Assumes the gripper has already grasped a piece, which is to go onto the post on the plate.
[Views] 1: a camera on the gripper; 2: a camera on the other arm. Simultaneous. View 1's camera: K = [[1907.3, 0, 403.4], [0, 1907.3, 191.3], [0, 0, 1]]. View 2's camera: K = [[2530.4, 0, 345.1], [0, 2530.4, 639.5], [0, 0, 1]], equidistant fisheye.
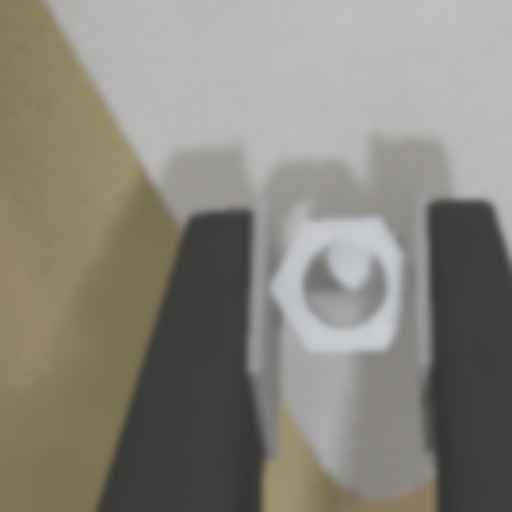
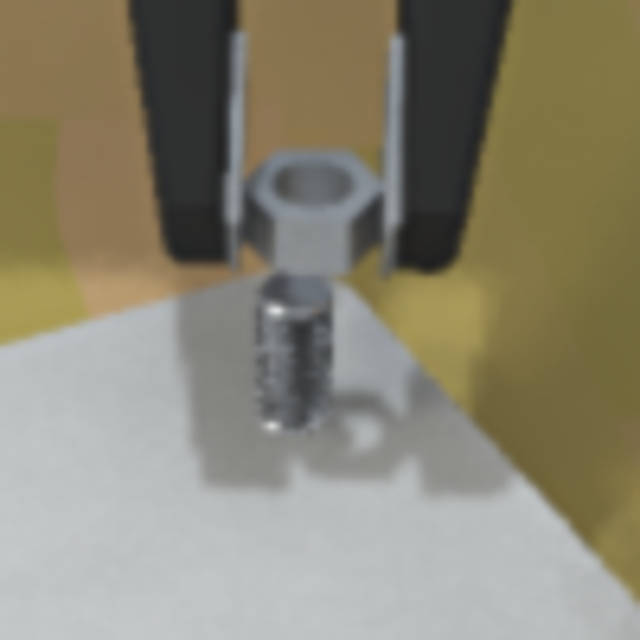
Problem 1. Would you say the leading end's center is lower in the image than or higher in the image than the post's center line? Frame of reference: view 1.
Lower
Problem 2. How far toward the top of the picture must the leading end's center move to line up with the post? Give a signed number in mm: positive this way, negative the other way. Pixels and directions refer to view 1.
2.3
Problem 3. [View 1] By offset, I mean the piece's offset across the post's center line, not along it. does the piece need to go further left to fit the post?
no
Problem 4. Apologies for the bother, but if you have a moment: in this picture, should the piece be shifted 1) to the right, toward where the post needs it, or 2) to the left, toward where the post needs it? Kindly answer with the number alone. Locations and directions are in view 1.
1
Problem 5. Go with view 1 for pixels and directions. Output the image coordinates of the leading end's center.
[348, 284]
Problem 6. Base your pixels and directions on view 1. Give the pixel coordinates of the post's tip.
[363, 254]
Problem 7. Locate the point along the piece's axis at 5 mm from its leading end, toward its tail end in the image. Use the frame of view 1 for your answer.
[344, 285]
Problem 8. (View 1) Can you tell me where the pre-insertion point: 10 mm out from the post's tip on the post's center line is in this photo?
[356, 253]
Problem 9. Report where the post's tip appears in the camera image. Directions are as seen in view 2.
[295, 290]
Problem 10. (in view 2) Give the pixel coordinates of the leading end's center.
[311, 240]
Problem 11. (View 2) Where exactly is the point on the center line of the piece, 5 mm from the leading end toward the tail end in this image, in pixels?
[313, 185]
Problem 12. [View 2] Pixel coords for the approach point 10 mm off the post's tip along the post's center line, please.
[299, 180]
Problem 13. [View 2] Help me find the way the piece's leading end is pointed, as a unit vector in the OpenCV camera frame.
[-0.03, 0.73, 0.68]
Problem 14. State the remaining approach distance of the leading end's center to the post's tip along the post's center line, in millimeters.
3.1 mm
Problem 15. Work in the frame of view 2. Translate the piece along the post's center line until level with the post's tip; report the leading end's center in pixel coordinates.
[310, 273]
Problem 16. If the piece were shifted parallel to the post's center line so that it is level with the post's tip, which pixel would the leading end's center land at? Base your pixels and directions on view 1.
[350, 283]
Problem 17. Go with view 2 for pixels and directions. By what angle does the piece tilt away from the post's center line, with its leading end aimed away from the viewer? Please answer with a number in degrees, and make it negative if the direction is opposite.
0
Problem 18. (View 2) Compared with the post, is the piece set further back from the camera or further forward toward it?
Further back
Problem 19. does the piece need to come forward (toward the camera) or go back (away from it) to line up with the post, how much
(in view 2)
forward, 2.3 mm
